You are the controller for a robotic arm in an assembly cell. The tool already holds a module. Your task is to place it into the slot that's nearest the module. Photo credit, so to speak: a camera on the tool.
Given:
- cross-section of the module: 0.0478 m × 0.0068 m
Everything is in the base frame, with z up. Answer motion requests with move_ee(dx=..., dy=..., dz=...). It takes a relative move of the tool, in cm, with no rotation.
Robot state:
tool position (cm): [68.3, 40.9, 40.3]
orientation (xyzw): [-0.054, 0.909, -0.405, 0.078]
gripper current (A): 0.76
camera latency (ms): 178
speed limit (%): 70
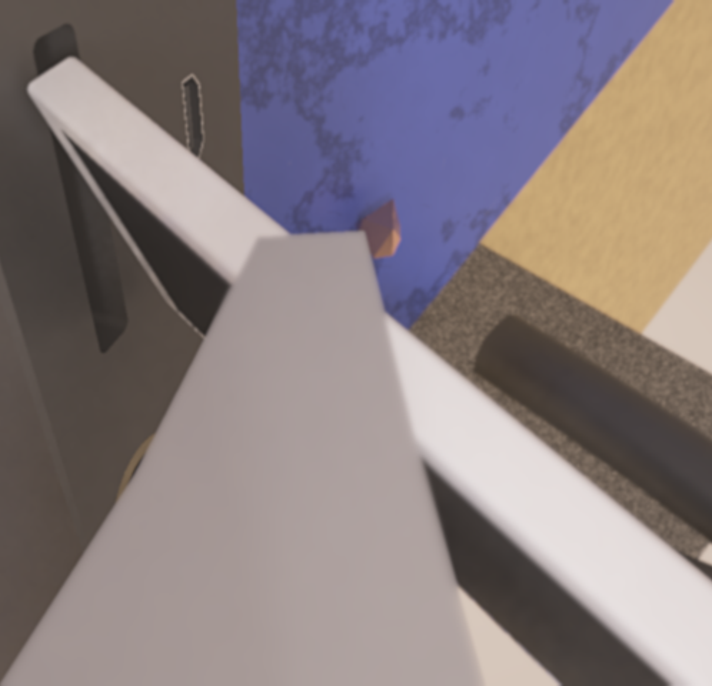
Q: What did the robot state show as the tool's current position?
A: [68.3, 40.9, 40.3]
